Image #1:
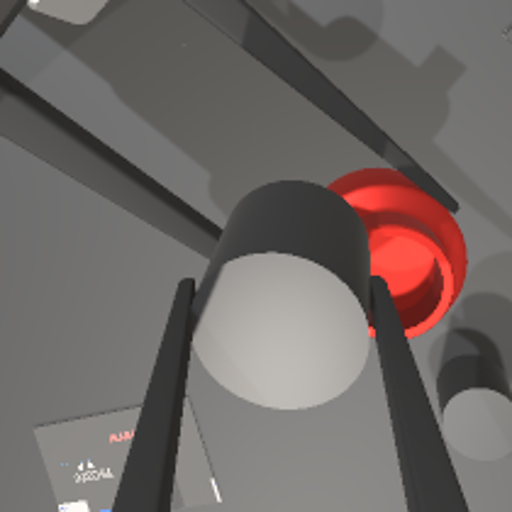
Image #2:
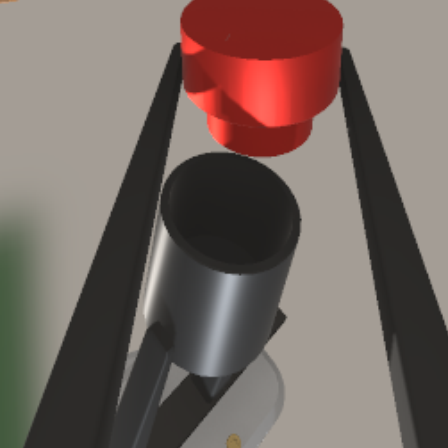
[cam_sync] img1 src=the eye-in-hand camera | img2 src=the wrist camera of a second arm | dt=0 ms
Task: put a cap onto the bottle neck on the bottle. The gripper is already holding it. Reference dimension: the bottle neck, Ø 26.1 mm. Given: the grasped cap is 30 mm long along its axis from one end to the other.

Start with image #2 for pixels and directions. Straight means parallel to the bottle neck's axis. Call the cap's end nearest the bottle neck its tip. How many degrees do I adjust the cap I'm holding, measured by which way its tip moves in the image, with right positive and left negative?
-10°

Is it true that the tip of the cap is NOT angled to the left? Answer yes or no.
yes

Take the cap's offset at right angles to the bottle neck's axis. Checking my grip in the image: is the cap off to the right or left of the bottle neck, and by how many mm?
Left, 6.4 mm

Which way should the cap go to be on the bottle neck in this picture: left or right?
right

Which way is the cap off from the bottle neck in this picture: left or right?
left

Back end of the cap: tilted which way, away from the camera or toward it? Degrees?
Away from the camera, 2°

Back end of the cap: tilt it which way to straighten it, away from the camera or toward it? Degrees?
Toward the camera, 2°

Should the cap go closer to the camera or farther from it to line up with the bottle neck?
Farther

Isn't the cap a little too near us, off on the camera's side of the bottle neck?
Yes
